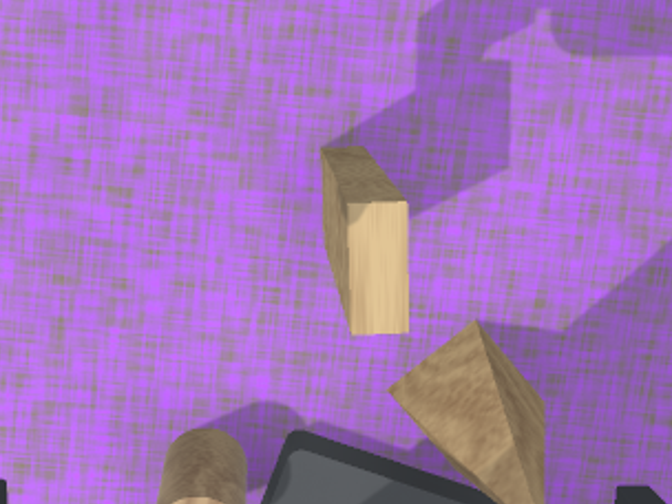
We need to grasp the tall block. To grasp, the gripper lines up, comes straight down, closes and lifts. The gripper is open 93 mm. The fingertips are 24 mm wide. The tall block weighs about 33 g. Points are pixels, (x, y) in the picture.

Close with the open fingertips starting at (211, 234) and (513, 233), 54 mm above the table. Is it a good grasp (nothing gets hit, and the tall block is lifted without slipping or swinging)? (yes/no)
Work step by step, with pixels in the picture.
Way in: clear.
The fingers overlap it by 45 mm from their tips.
Width at the pads: 14 mm
Once gripped, the pads press on it head-on.
Weight: about 33 g
Center of mass: (358, 226), 1 mm horizontally from the middle of where it's gripped
The pads can hold that.
Answer: yes
